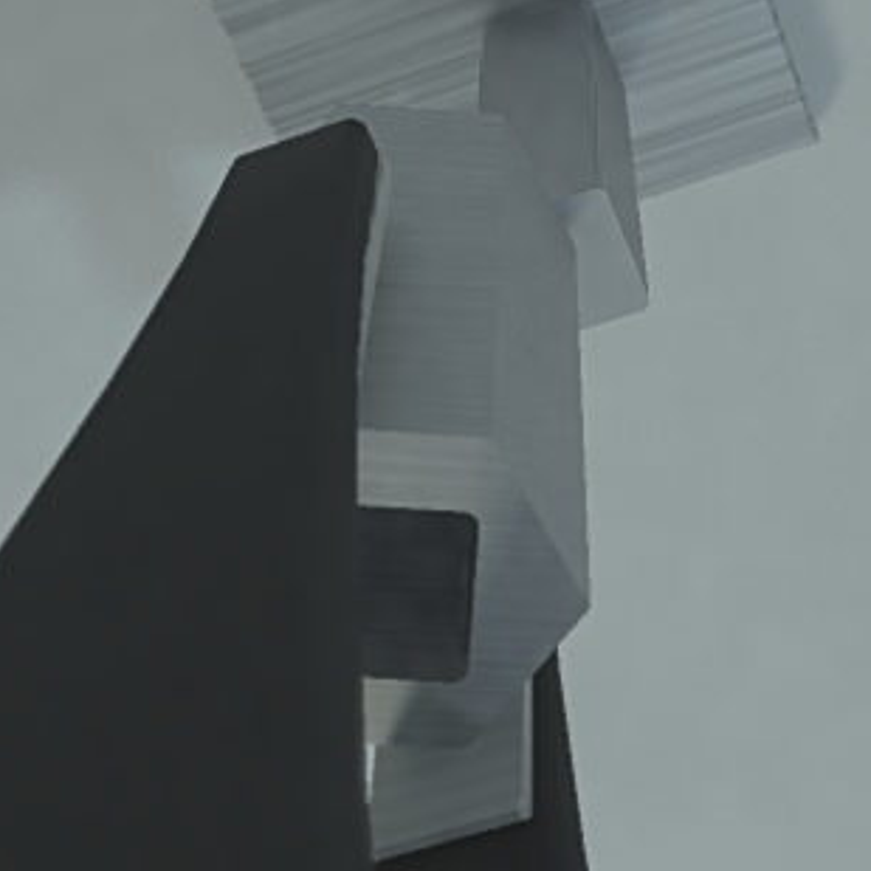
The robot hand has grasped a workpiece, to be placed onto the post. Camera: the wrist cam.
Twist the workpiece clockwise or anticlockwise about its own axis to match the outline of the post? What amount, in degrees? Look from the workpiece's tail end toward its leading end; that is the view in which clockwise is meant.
25° anticlockwise
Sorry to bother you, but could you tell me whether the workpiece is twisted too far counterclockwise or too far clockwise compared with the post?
Clockwise
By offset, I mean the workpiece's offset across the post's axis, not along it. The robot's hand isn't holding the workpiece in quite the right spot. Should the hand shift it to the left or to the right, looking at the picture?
It should shift it to the right.
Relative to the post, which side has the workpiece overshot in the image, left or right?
Left
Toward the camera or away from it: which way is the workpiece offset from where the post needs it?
Toward
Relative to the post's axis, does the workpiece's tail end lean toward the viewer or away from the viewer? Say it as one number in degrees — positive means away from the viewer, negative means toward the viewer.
0
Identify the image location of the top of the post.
[559, 270]
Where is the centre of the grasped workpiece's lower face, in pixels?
[414, 234]
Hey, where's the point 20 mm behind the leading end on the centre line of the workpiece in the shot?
[397, 362]
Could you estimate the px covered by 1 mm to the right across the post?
11.6
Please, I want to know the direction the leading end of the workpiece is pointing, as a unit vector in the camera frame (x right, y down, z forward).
[0.00, -0.40, 0.92]
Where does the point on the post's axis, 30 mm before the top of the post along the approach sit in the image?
[564, 480]
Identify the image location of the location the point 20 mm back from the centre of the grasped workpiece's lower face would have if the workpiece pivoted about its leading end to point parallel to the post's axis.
[397, 362]
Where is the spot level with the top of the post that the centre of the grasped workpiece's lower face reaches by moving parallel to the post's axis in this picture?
[415, 225]
